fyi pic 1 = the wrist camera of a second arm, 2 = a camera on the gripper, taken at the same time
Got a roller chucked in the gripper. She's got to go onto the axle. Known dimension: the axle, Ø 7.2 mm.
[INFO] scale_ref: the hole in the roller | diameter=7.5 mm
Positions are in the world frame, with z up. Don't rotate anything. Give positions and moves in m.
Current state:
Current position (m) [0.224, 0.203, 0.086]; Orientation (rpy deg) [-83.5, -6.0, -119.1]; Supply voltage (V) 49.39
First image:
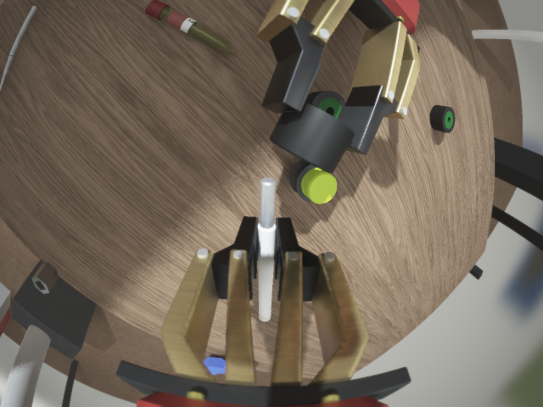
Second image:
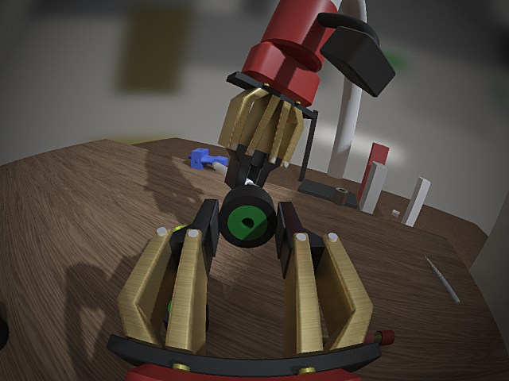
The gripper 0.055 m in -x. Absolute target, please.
[0.169, 0.203, 0.086]

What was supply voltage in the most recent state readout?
49.39 V
